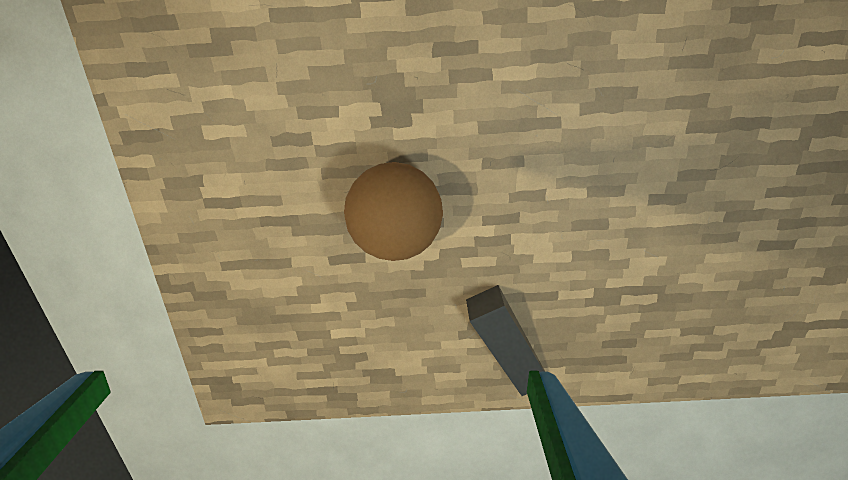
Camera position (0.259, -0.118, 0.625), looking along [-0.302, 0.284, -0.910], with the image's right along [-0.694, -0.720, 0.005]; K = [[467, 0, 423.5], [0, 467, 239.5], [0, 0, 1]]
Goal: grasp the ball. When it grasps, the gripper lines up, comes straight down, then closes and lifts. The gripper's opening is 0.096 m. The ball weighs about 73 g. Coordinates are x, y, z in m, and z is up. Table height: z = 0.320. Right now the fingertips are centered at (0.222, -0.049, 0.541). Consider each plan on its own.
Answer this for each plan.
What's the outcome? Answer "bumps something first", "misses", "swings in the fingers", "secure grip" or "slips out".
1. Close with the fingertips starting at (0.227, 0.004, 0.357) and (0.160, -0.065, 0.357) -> secure grip
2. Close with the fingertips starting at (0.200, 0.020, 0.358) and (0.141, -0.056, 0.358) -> slips out
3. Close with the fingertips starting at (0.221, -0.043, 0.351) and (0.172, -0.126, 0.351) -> bumps something first
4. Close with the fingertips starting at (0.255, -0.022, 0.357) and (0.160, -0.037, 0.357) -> secure grip
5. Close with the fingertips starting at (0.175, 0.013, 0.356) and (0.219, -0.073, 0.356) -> secure grip
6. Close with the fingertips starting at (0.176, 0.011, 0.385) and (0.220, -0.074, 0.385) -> misses
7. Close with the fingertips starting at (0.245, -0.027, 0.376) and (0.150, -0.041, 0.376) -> slips out
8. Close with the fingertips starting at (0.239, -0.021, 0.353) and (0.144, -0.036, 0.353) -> secure grip
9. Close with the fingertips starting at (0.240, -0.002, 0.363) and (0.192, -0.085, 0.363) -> slips out
